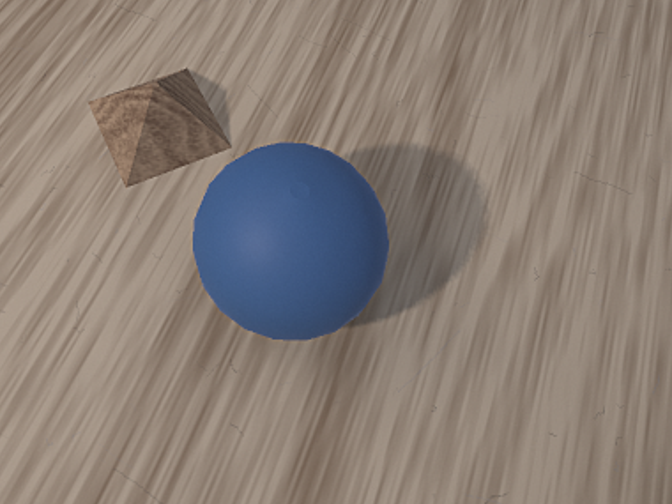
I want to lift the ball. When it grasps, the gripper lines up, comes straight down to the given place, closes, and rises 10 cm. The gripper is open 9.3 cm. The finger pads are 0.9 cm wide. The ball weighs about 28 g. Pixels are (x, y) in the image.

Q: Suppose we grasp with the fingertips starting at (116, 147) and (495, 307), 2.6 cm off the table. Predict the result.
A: It's held firmly, and lifts cleanly.
